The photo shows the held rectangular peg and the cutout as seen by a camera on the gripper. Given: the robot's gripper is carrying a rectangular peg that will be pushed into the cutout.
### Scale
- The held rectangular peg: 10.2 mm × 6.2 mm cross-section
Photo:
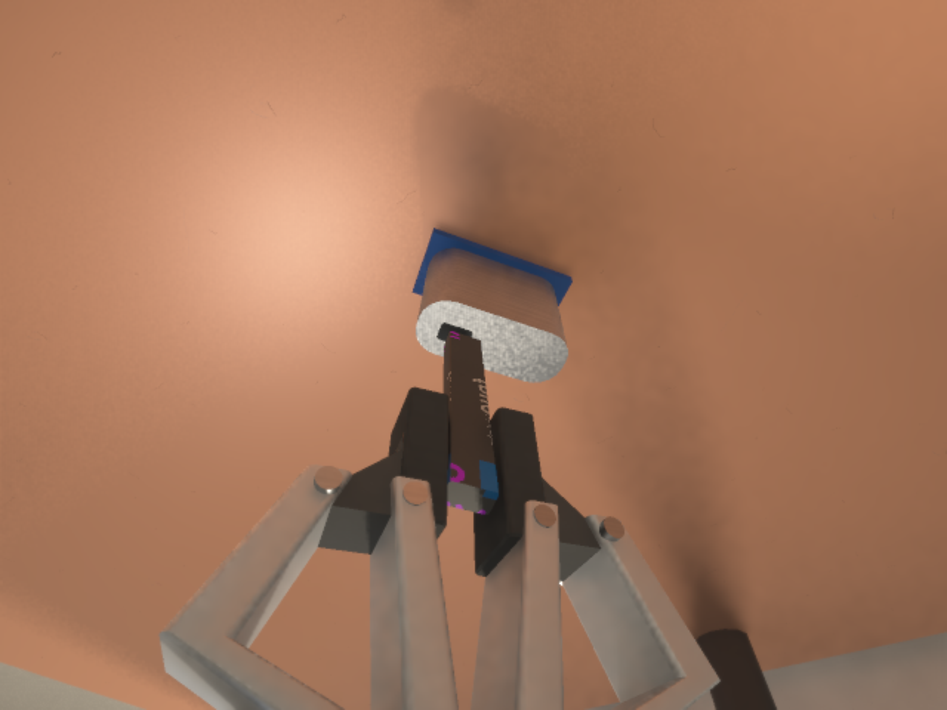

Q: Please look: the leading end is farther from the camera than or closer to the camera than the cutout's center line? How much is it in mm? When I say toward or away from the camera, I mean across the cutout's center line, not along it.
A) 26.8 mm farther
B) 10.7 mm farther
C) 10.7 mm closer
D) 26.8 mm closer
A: C
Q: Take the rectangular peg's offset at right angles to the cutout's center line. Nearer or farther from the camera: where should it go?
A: farther
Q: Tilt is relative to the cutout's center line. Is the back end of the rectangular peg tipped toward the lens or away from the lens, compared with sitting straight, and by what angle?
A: Toward the lens, 8.8°
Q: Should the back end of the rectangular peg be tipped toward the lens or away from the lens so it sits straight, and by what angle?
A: Away from the lens, 8.8°
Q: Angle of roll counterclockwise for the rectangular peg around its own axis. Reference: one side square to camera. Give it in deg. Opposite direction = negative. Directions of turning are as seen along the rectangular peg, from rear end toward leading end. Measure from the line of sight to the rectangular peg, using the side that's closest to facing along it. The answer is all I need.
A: -22.1
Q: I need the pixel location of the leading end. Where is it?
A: (462, 344)
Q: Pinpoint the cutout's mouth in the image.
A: (454, 335)
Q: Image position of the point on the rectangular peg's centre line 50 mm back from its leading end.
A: (467, 450)
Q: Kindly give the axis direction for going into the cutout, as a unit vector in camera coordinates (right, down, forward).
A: [0.02, -0.61, 0.79]
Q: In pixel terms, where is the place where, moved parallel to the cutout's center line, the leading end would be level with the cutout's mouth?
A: (464, 309)
